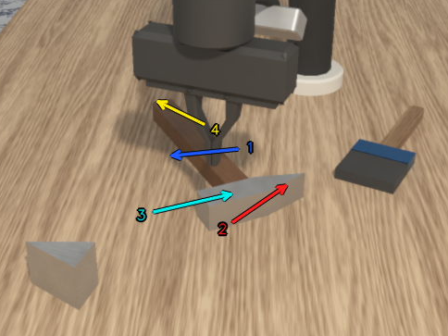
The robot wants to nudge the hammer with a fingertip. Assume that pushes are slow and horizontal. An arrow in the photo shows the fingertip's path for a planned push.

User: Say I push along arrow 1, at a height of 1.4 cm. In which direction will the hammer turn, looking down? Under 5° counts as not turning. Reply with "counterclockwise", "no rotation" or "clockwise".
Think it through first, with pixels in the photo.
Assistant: The push goes from [237, 149] to [172, 155].
In the photo, it goes mostly left.
The center of mass is at [238, 193].
The push's line passes above the center of mass.
Pushing left, above the center of mass, turns it counterclockwise.
Answer: counterclockwise
